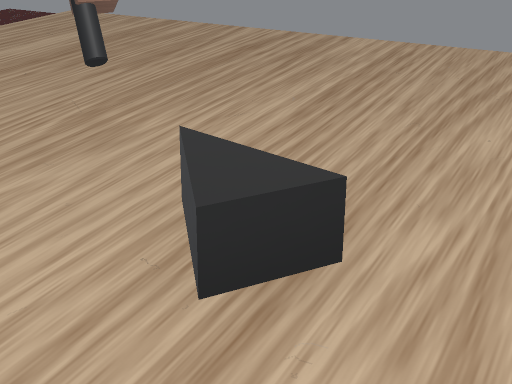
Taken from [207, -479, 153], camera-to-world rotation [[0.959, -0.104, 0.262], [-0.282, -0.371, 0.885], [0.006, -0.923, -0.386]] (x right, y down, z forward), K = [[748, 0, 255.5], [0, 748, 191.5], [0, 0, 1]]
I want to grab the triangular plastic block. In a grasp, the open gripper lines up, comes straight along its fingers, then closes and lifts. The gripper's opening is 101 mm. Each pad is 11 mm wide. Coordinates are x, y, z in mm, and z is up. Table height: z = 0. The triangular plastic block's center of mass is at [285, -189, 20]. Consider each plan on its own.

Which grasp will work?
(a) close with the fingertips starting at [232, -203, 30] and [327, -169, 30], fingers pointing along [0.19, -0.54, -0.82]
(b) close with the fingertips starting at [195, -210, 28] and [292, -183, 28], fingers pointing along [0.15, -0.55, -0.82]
(a)

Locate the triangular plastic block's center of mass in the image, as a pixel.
[238, 208]

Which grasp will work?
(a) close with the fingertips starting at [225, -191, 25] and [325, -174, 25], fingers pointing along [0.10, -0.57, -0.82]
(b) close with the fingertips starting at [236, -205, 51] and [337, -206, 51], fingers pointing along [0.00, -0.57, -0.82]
(a)

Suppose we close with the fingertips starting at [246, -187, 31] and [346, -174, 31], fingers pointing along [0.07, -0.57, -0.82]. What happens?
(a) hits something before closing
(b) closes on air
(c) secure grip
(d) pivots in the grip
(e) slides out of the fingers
c

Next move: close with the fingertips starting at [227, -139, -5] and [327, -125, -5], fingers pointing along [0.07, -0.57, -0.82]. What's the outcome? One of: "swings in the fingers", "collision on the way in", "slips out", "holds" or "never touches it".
collision on the way in
